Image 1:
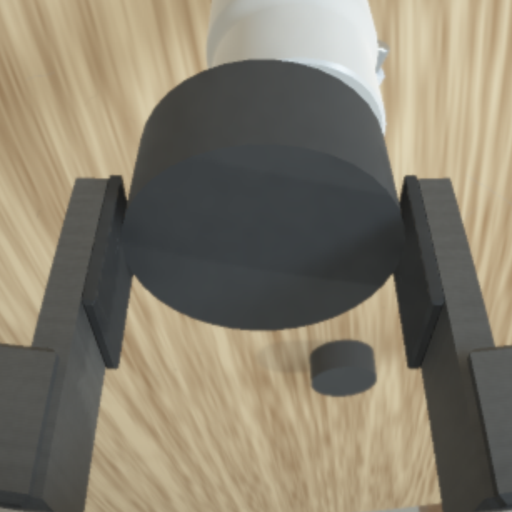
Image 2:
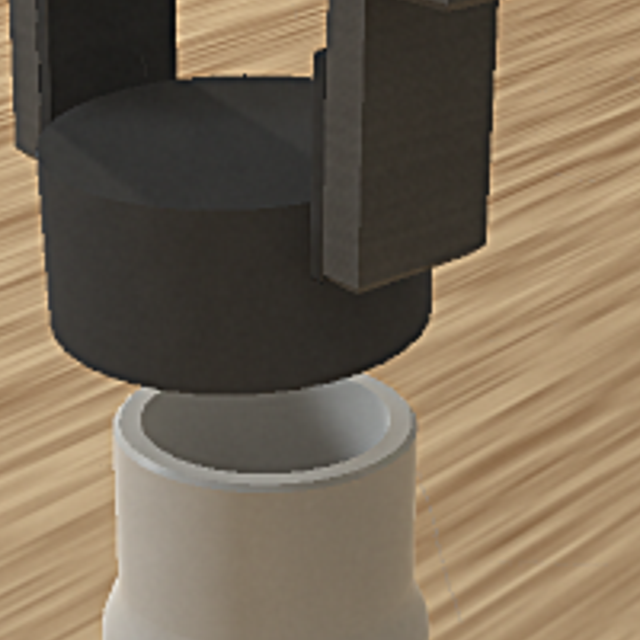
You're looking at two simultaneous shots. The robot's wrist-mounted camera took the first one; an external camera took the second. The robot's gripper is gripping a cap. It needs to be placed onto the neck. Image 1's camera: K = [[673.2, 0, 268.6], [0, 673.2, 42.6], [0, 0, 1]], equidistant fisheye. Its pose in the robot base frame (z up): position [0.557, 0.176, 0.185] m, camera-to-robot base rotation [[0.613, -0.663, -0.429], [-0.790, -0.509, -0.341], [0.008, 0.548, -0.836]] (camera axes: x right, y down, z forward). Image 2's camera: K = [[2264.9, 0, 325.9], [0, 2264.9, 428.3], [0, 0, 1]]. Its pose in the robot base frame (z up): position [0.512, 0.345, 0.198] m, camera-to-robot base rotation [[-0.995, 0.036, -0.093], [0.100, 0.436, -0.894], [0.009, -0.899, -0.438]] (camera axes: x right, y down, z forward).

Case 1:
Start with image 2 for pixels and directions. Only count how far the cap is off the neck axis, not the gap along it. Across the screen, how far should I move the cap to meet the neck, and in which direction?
2.5 mm to the right
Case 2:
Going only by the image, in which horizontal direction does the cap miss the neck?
Leftward
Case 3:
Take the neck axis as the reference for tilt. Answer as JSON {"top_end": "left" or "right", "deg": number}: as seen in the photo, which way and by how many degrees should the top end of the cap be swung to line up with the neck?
{"top_end": "right", "deg": 2}
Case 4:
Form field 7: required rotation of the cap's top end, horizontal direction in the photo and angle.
Right, 2°
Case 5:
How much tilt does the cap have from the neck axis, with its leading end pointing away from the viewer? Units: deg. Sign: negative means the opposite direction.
1
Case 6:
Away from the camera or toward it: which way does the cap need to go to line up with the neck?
away
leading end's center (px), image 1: (262, 161)
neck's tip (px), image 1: (296, 133)
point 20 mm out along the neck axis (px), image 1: (301, 213)
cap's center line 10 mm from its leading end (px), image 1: (262, 206)
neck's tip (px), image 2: (265, 417)
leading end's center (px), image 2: (241, 312)
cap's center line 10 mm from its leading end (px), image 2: (237, 221)
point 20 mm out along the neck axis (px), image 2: (264, 247)
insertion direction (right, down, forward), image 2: [-0.01, 0.90, 0.44]
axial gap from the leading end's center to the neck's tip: 17.0 mm
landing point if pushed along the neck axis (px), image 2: (242, 461)
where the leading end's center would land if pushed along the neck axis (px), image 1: (262, 95)
